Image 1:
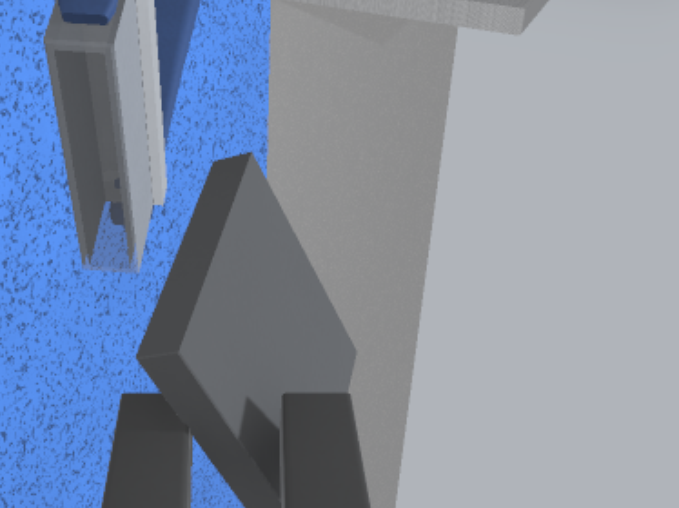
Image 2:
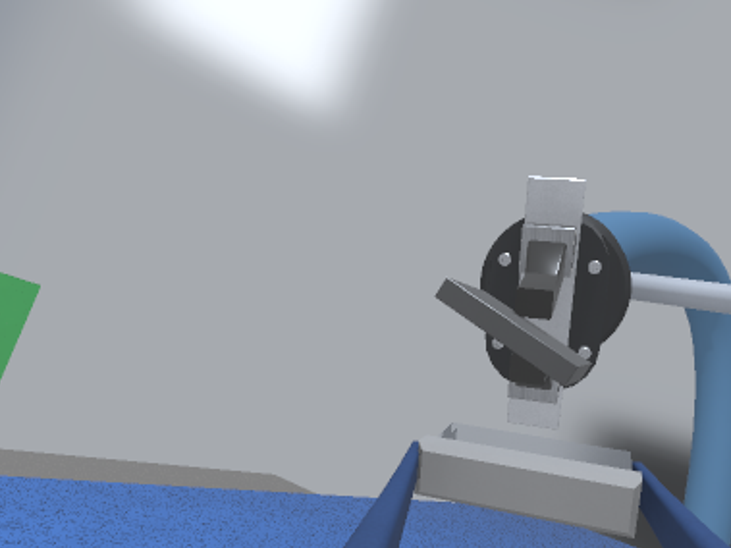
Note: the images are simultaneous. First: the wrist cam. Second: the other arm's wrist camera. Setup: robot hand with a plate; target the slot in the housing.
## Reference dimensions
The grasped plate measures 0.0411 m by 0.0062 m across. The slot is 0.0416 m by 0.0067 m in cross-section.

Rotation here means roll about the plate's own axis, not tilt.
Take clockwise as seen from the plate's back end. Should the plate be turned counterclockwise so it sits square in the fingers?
no

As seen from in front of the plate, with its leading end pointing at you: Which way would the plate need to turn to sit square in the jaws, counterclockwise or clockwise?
counterclockwise
